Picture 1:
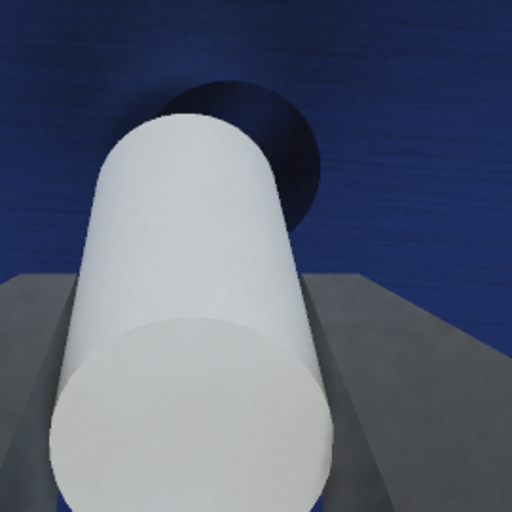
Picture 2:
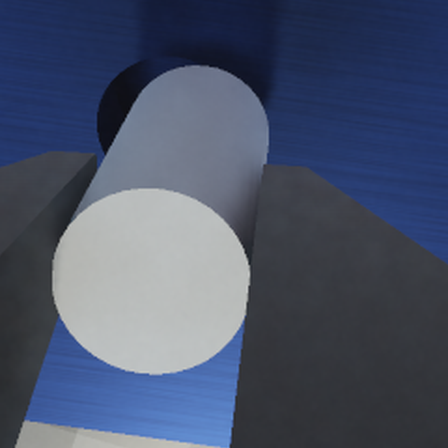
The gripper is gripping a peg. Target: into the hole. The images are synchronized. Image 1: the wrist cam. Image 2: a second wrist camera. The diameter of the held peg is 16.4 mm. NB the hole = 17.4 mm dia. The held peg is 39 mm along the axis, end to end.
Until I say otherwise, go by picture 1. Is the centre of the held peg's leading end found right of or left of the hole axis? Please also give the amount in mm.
4.1 mm left
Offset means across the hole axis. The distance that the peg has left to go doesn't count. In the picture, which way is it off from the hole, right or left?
left
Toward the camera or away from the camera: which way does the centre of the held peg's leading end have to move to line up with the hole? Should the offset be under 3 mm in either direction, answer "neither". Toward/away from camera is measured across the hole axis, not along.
neither
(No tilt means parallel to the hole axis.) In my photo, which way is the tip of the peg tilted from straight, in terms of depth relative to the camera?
Toward the camera
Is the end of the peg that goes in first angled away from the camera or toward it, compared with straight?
toward
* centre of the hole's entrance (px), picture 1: [229, 169]
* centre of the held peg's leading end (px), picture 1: [186, 200]
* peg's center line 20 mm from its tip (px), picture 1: [188, 298]
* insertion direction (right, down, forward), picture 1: [0.00, -0.24, 0.97]
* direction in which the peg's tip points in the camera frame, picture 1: [-0.01, -0.27, 0.96]
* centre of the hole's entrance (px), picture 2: [168, 125]
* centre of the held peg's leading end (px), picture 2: [198, 134]
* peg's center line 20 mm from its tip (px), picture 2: [178, 197]
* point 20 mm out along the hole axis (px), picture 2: [146, 191]
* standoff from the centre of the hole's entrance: 5.4 mm
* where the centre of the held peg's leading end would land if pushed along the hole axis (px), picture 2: [202, 118]
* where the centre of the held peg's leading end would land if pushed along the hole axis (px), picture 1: [186, 181]
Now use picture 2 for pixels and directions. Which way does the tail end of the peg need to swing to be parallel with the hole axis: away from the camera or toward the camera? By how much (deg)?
2° away
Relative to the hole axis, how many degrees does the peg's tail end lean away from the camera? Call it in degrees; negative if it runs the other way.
-2
